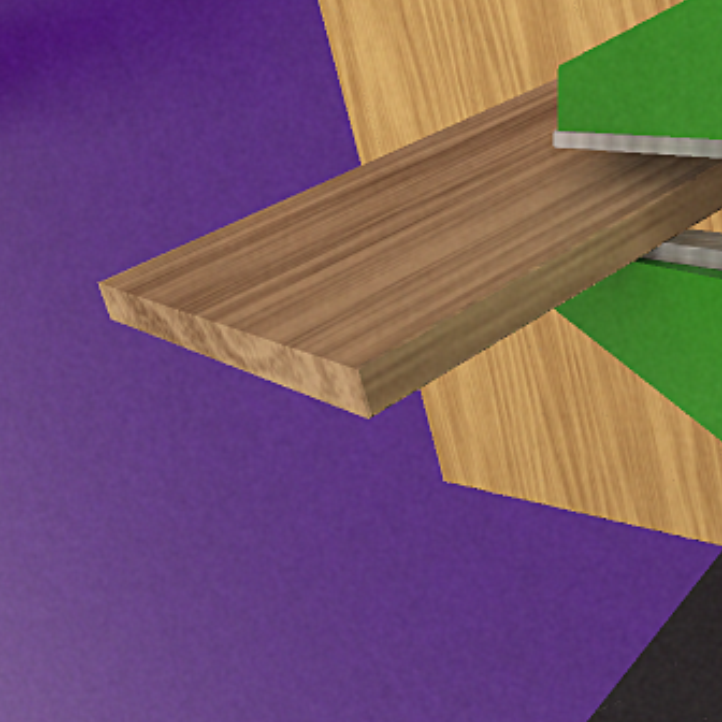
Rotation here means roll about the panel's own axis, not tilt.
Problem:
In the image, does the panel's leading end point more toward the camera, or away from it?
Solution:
Away
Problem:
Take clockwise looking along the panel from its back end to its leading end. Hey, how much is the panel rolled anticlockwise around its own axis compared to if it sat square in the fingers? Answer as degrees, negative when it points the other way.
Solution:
19
